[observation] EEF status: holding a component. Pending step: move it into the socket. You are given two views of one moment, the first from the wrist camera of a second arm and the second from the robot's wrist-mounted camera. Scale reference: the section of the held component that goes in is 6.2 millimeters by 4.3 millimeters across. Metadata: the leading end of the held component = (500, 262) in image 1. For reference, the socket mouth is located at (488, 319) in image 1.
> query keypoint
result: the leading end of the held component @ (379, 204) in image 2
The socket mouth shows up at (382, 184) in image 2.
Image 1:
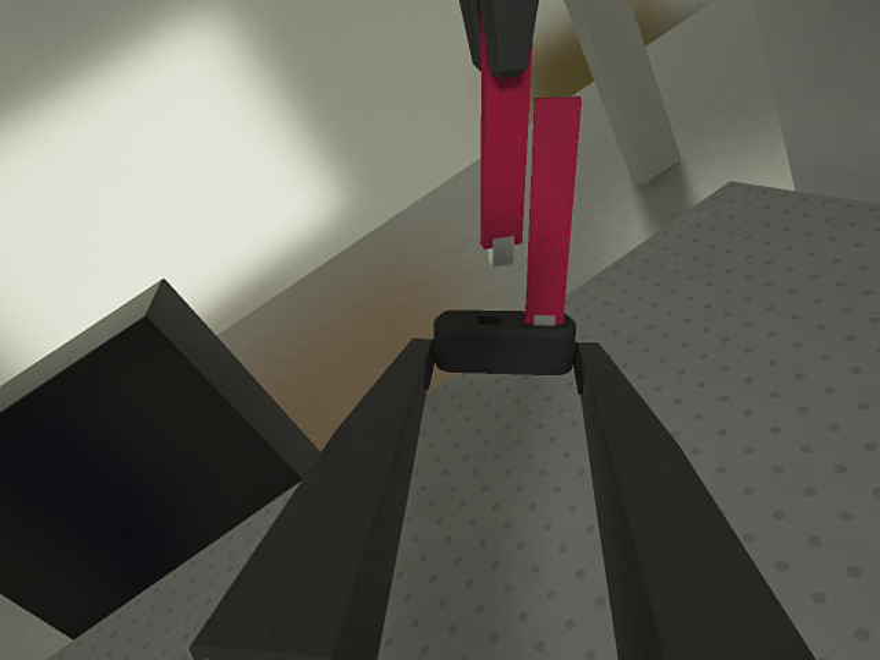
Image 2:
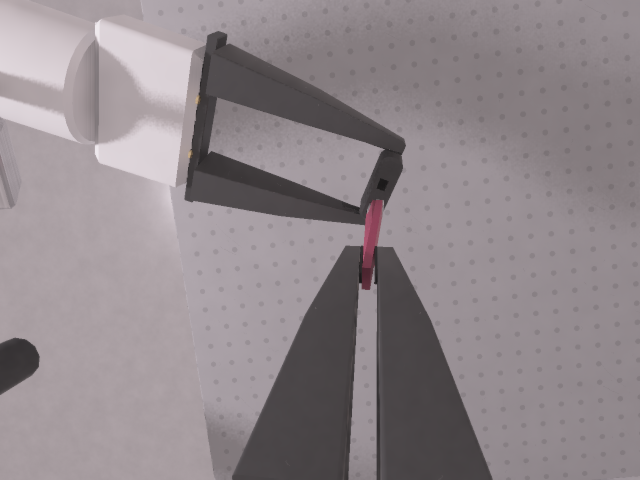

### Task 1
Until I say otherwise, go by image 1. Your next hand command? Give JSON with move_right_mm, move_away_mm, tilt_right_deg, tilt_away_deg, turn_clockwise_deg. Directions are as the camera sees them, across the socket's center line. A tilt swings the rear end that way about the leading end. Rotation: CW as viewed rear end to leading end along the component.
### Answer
{"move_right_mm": -3.3, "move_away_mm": 0.1, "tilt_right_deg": -1, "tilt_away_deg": 4, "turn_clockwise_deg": 20}
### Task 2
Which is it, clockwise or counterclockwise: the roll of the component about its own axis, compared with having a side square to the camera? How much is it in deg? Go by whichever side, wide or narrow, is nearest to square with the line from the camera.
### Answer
Hard to tell from this view: somewhere between 12° counterclockwise and 43° counterclockwise. I'd look again from closer, or from another side.
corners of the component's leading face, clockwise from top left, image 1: (488, 260), (508, 257), (513, 264), (492, 267)
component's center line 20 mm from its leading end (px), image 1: (502, 197)
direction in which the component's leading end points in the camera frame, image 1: [0.04, 0.81, 0.58]
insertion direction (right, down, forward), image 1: [0.04, 0.85, 0.52]
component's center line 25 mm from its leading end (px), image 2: (375, 226)
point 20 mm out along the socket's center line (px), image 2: (382, 199)
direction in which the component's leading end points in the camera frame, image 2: [0.20, -0.52, 0.83]
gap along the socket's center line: 19.6 mm
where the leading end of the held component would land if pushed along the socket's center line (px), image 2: (380, 189)
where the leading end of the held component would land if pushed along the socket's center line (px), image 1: (499, 320)
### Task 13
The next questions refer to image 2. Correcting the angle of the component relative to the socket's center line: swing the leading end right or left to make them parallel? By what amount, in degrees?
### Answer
4° left
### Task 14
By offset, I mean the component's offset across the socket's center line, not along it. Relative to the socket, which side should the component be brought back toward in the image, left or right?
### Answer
Right
